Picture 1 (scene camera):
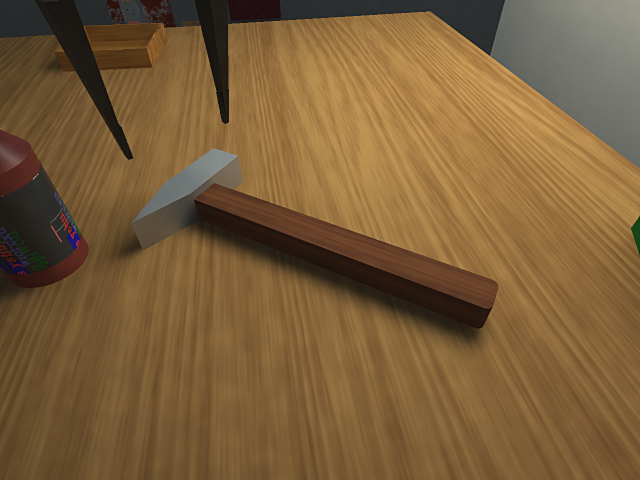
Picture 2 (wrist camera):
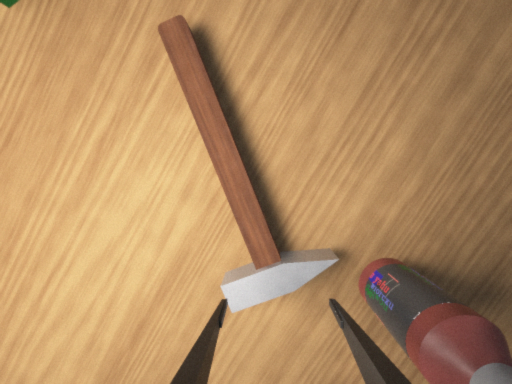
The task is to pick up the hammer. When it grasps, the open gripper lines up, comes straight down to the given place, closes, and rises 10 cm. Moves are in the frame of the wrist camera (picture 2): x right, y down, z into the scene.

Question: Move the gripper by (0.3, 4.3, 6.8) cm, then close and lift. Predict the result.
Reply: The fingers miss it, and close on air.

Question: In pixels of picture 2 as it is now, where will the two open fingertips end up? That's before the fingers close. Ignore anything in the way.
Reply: (239, 310) and (311, 310)

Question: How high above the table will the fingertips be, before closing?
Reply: 0.8 cm

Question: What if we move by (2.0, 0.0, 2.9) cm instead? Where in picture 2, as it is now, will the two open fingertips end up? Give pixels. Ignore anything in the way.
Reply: (253, 286) and (340, 285)

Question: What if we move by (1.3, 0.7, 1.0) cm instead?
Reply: (245, 303) and (341, 303)

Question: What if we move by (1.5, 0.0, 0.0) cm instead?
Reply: (247, 301) and (348, 301)

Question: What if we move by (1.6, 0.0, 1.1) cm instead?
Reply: (249, 294) and (344, 294)

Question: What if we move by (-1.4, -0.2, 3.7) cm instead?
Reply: (218, 279) and (300, 279)

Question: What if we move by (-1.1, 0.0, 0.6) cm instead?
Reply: (215, 297) and (313, 297)

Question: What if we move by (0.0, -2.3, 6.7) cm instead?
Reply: (235, 249) and (308, 249)

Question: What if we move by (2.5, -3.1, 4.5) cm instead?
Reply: (258, 246) and (338, 246)
